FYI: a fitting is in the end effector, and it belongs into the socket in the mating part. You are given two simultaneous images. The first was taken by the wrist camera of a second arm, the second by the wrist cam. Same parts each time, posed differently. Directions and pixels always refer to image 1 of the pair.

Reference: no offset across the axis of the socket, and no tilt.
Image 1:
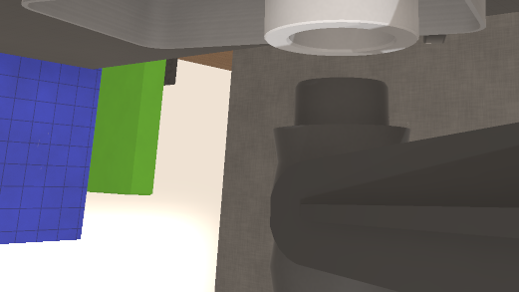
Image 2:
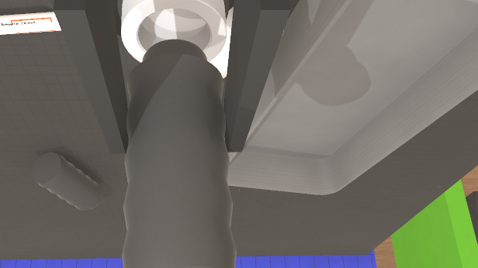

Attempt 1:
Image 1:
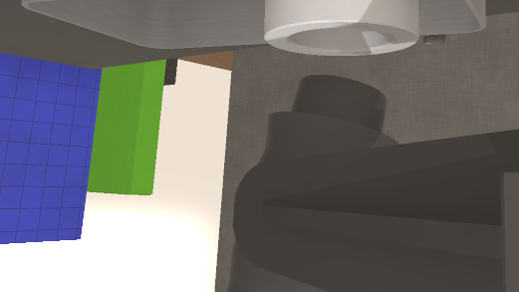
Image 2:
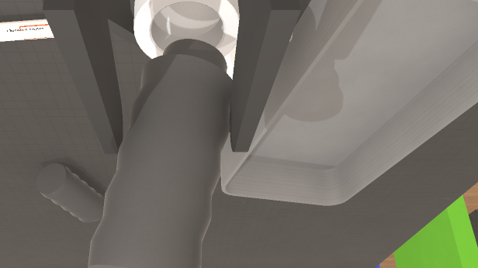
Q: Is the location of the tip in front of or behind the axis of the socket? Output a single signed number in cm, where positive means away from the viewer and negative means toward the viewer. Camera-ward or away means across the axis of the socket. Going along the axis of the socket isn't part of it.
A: 0.25
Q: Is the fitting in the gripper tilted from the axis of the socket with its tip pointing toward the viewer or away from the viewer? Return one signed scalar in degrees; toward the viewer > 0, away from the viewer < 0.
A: -8
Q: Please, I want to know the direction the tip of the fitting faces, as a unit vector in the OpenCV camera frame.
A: [0.22, -0.91, 0.35]

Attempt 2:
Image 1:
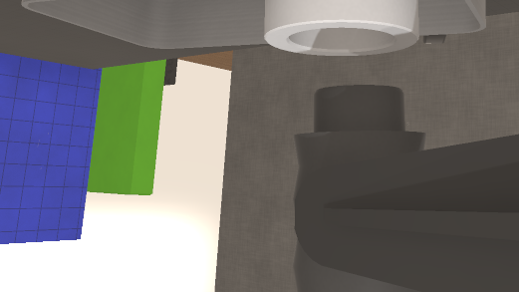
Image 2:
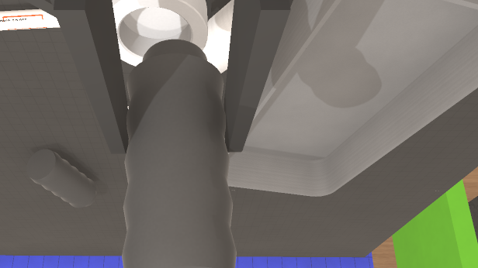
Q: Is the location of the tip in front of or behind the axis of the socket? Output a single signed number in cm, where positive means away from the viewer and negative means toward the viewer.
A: 0.53
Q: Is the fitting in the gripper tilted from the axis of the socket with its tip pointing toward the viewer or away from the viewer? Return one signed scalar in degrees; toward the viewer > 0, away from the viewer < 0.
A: 1
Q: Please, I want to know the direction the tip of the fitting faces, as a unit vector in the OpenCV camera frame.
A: [-0.01, -0.98, 0.21]

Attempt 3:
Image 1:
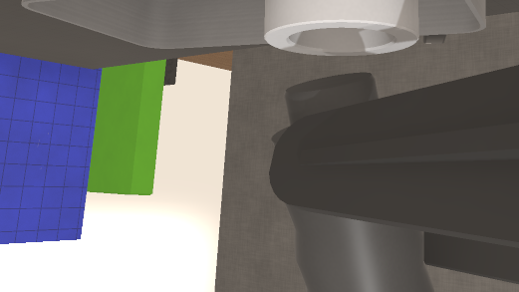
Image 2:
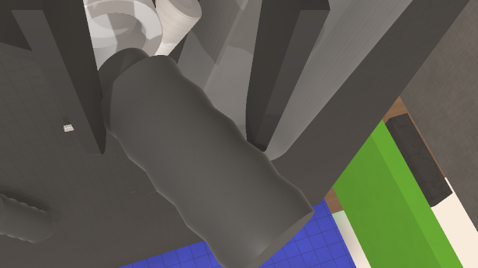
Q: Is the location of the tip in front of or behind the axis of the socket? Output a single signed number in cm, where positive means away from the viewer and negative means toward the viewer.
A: 0.23
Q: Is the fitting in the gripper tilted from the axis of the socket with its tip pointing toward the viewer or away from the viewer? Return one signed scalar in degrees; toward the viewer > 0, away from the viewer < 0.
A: 17
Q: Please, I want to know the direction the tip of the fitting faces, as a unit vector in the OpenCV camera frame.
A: [-0.18, -0.98, -0.07]

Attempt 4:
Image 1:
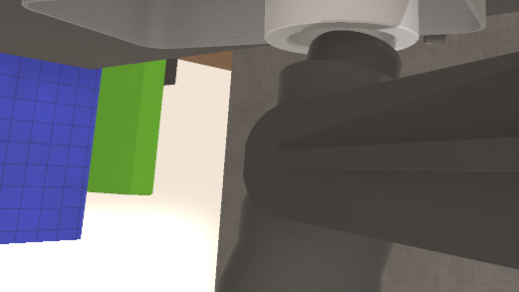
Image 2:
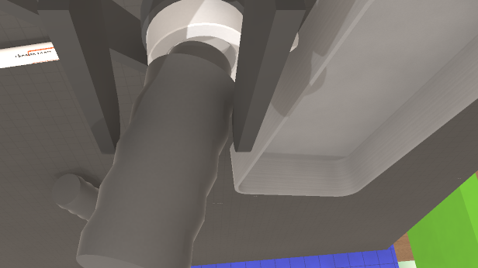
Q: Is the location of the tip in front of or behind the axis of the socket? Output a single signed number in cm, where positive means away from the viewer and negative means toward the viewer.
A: -0.26
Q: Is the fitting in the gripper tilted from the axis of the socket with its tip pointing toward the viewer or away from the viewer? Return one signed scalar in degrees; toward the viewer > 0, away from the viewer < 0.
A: -17
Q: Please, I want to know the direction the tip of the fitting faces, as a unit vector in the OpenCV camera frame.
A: [0.21, -0.85, 0.49]
